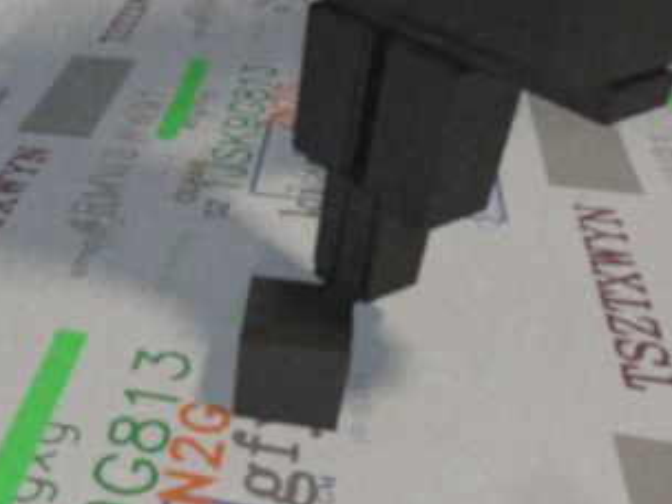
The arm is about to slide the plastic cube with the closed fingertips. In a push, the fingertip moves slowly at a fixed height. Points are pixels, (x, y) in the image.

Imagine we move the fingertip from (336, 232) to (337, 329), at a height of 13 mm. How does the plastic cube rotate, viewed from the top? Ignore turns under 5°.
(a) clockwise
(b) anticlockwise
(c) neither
a

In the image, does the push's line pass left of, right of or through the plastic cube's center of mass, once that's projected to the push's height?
Right of it

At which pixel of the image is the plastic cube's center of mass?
(293, 352)

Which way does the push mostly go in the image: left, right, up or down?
down
